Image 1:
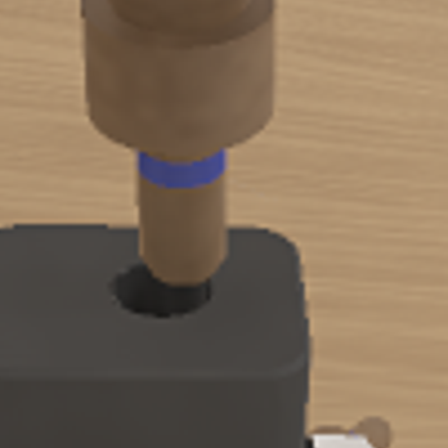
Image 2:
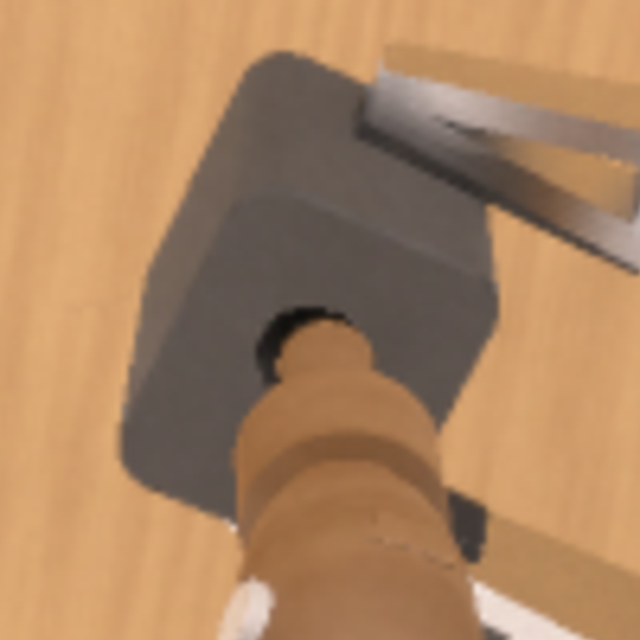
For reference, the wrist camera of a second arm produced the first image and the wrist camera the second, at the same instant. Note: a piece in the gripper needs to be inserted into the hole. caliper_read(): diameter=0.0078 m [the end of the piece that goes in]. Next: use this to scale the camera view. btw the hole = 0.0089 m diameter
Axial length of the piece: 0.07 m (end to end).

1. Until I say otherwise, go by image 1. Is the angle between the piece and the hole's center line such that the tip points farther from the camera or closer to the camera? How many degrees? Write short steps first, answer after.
If it were straight, the piece would be seen about 58° from end-on
It's seen about 53° from end-on
Its back end leans 58 - 53 = 5° closer to the camera, so its tip points farther from the camera
Answer: 5° farther

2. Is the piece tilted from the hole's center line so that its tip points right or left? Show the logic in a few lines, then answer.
Tip at (183, 265)
20 mm back along its center line: (180, 73)
If it were straight, that would be at (188, 63)
The difference has a component of 8.1 px left
At about 11.99 px/mm, that's 8.1 / 11.99 = 0.7 mm
Its back end leans asin(0.7 / 20) = 2° that way, so its tip points right
Answer: Right

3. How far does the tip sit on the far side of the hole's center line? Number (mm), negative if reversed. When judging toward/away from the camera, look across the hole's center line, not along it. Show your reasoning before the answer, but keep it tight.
Image 1: tip at (183, 265), hole at (161, 288)
Image 2: tip at (325, 353), hole at (309, 355)
Let g be the gap along the axis, d the offset away from image 1's camera, and s the offset to the right in image 1
s ≈ 2.0 mm
In image 1 it looks 2.1 mm out along the axis: 0.84 g + 0.54 d = 2.1
In image 2 it looks 1.3 mm across the axis (right is positive): -0.91 d + 0.42 s = 1.3
Solving: g = 2.8 mm, d = -0.5 mm
Answer: -0.5

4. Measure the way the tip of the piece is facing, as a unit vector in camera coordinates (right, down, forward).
[-0.01, 0.80, 0.60]

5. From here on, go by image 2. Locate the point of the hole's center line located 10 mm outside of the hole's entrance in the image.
(308, 406)

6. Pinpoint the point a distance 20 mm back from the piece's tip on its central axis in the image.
(339, 476)

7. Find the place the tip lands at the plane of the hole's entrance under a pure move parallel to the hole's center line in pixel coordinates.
(325, 339)

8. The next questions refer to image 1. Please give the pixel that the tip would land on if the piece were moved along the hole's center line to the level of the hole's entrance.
(182, 291)
